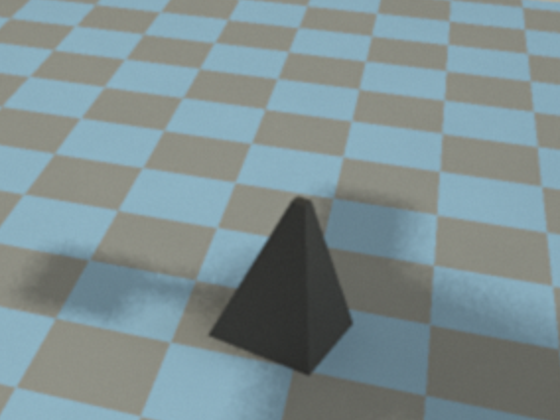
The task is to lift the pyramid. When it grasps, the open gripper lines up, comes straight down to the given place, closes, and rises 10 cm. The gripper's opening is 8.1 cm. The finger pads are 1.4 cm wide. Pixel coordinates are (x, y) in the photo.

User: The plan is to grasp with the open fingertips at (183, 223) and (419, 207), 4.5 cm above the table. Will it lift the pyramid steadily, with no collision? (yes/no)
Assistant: yes
